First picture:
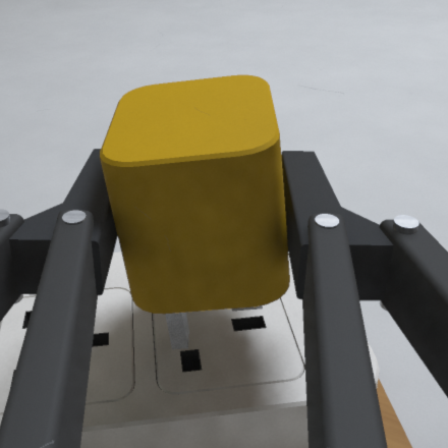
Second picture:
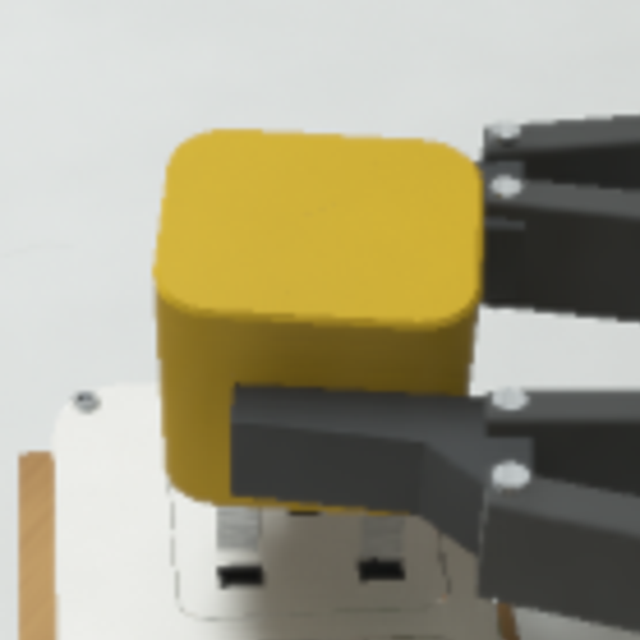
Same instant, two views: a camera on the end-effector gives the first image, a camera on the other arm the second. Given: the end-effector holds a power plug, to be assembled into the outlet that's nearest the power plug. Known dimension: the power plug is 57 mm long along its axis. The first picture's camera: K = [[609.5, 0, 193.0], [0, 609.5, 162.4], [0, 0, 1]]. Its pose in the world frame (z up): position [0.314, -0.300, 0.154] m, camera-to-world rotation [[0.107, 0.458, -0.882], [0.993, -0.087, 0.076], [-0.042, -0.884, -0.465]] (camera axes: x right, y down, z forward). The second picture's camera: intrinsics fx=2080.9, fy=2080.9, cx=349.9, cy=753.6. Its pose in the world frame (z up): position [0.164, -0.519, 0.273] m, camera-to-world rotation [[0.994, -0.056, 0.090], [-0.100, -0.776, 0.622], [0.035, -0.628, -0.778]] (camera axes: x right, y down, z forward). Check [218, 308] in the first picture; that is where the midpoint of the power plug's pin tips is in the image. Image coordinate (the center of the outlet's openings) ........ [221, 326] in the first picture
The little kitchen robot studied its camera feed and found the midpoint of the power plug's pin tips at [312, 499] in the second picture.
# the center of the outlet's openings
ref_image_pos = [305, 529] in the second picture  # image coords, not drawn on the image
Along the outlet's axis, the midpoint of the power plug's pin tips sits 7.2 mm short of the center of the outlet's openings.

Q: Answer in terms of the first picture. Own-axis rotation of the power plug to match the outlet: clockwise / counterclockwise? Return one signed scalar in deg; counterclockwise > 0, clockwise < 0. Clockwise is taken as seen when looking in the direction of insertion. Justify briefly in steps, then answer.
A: Across its leading end, its midline runs from [175, 311] to [262, 304]
Matched to the outlet, that would run from [175, 315] to [261, 300]
So it's rolled about 8° clockwise
Answer: 8

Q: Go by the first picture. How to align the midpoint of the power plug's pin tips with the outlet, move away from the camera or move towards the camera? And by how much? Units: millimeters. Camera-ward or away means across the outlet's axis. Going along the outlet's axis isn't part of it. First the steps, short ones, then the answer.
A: The first picture: leading end at [218, 308], outlet at [221, 326]
The second picture: leading end at [312, 499], outlet at [305, 529]
Let g be the gap along the axis, d the offset away from the first picture's camera, and s the offset to the right in the first picture
s ≈ -0.5 mm
In the first picture it looks 4.6 mm out along the axis: 0.73 g + 0.68 d = 4.6
In the second picture it looks 1.0 mm across the axis (right is positive): -1.0 d + 0.02 s = 1.0
Solving: g = 7.2 mm, d = -1.0 mm
Answer: 1.0 mm away

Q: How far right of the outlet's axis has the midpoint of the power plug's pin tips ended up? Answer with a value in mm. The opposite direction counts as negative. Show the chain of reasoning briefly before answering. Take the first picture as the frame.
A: Leading end at [218, 308], outlet at [221, 326]
Gap along the axis ≈ 7.2 mm
Pushed straight in, it lands at [219, 329]
Its miss has a component of 2.0 px left
Scale that way ≈ 3.7 px/mm
Offset = 2.0 / 3.7 = 0.5 mm
Answer: -0.5

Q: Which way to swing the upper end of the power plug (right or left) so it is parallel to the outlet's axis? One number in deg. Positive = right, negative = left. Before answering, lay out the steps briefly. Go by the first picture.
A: Leading end at [218, 308]
50 mm back along its center line: [194, 139]
If it were straight, that would be at [213, 137]
The difference has a component of 19.5 px left
At about 4.41 px/mm, that's 19.5 / 4.41 = 4.4 mm
Its upper end leans asin(4.4 / 50) = 5° that way, so its leading end points right
Answer: 5
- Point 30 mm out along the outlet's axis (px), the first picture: [218, 234]
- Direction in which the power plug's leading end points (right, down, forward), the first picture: [0.13, 0.88, 0.46]
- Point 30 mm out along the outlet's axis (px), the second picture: [309, 385]
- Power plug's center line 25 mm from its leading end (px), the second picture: [316, 387]
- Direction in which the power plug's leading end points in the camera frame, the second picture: [-0.04, 0.56, 0.83]
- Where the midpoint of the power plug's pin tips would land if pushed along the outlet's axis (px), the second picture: [311, 532]

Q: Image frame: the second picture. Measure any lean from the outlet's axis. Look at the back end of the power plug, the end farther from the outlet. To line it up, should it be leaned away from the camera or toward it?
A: Away
